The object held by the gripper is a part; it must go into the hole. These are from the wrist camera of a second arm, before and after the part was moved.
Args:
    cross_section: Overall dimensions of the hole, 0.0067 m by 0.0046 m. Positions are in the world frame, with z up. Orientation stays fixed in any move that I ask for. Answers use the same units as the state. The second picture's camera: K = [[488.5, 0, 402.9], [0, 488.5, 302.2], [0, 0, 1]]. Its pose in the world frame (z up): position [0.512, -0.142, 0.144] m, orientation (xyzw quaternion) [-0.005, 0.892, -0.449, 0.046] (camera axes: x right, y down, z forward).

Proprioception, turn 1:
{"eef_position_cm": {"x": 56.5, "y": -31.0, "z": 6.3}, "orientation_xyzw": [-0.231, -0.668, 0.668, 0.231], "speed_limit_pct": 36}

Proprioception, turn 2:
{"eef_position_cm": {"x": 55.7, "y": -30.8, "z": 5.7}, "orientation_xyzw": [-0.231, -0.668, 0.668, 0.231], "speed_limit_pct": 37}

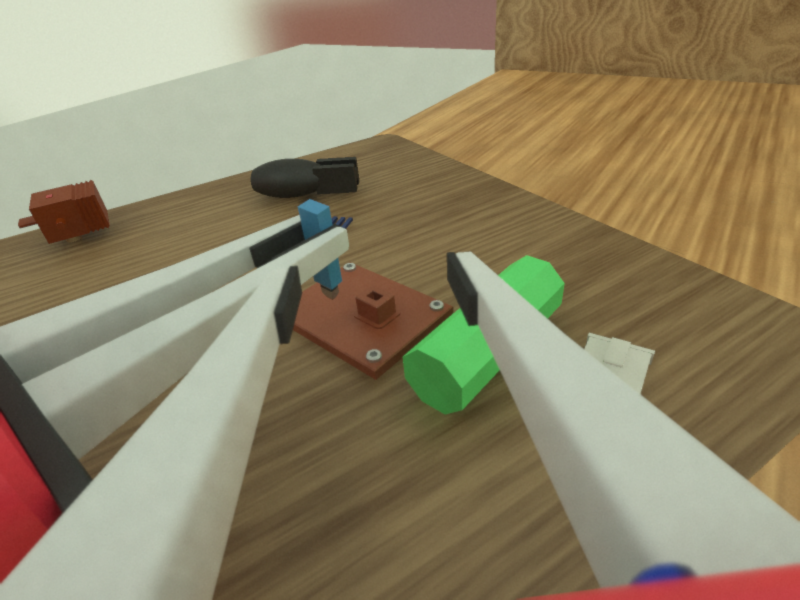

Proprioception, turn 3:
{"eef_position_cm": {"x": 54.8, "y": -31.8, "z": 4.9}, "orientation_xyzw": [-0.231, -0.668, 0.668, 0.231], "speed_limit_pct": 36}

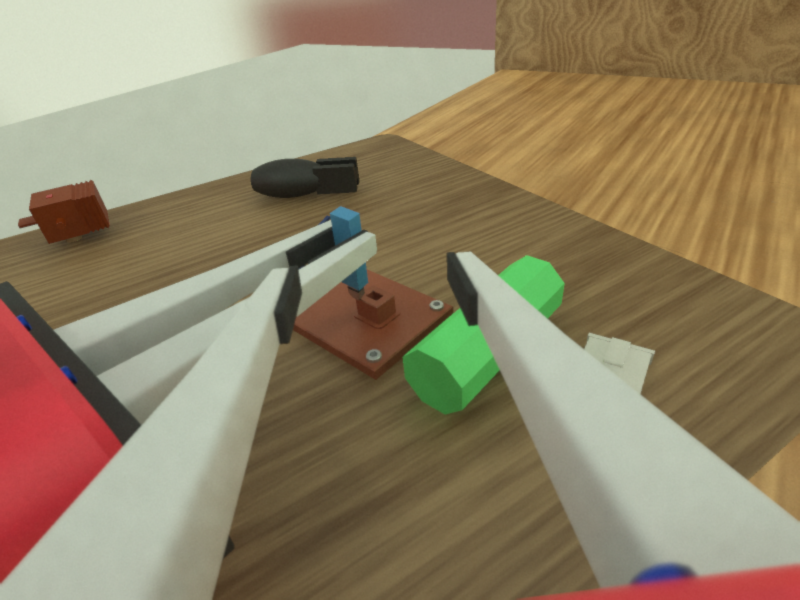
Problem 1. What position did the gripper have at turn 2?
{"x": 55.7, "y": -30.8, "z": 5.7}
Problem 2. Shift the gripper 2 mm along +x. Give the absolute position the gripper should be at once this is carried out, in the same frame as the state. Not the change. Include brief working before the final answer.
Now at {"x": 54.8, "y": -31.8, "z": 4.9}
Move by {"x": 0.2, "y": 0.0, "z": 0.0}
x: 54.8 + 0.2 = 55.0
y: -31.8 + 0.0 = -31.8
z: 4.9 + 0.0 = 4.9
Answer: {"x": 55.0, "y": -31.8, "z": 4.9}
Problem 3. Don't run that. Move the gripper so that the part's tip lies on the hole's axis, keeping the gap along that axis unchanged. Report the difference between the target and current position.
{"x": -0.8, "y": -0.2, "z": 0.0}
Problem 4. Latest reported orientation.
[-0.231, -0.668, 0.668, 0.231]
